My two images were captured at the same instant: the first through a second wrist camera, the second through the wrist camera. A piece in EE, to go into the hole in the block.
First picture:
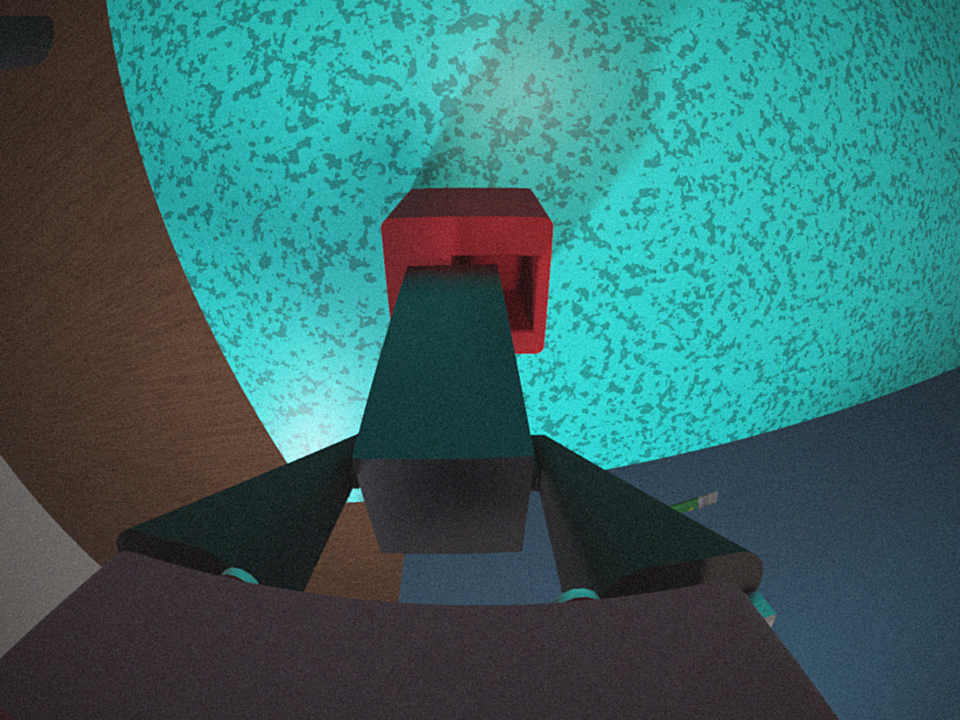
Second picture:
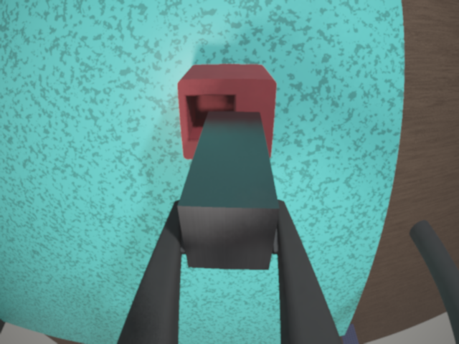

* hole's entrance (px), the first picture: (495, 294)
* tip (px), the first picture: (453, 305)
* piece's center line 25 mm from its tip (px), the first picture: (452, 334)
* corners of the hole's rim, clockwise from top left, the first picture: (453, 256), (538, 256), (533, 330), (455, 330)
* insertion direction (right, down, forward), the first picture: [0.00, -0.54, 0.84]
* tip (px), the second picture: (234, 134)
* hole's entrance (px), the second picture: (210, 118)
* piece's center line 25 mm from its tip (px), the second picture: (233, 150)
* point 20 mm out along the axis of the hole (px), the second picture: (208, 128)
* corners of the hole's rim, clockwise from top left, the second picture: (185, 96), (235, 95), (234, 140), (188, 140)
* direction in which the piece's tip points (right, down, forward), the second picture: [0.04, -0.53, 0.85]
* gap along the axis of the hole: 21.3 mm
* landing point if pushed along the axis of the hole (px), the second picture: (233, 124)
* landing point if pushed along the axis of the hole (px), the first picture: (455, 285)
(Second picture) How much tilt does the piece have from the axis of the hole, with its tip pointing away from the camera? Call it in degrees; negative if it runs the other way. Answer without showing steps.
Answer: 0
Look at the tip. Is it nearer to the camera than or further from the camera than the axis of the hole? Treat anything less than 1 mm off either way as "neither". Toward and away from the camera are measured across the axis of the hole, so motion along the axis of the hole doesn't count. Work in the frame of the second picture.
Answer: further
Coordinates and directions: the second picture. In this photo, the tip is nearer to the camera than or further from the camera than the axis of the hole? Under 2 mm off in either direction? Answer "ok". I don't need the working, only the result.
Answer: further
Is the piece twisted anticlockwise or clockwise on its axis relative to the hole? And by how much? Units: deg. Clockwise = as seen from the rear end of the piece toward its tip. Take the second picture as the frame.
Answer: 0°
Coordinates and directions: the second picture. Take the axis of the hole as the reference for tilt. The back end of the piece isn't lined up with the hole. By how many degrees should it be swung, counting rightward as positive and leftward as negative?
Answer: +2°
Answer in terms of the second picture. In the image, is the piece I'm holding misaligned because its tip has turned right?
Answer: Yes
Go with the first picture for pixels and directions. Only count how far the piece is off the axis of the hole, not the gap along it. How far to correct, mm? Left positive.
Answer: -18.5 mm
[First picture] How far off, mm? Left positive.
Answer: 18.5 mm
